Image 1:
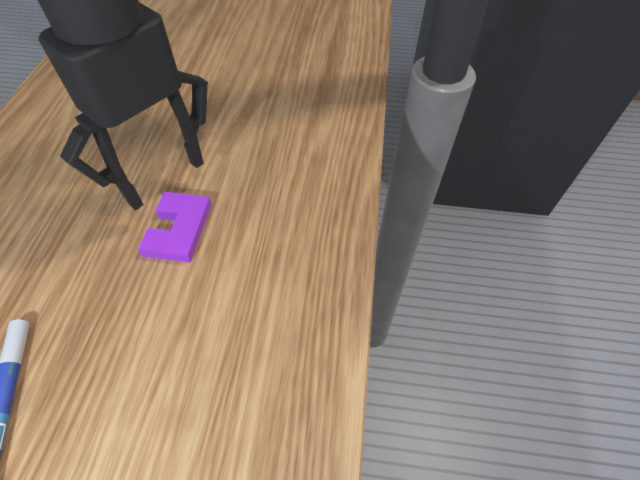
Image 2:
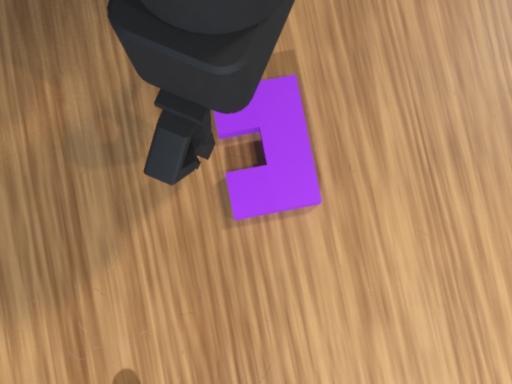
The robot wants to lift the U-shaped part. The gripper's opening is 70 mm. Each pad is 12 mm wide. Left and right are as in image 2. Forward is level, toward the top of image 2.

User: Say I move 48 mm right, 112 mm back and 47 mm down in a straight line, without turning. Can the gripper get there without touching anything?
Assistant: No.
